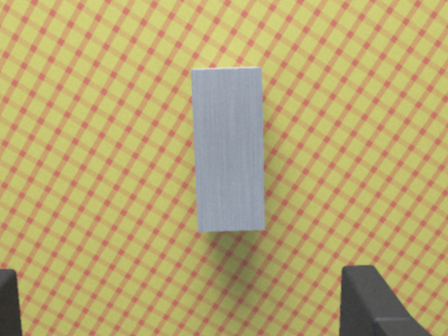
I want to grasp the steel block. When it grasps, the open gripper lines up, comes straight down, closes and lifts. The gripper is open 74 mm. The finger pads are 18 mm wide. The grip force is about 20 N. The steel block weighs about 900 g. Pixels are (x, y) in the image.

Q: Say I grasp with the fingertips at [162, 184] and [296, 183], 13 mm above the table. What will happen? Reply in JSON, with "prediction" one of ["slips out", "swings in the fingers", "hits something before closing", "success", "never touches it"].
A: {"prediction": "success"}
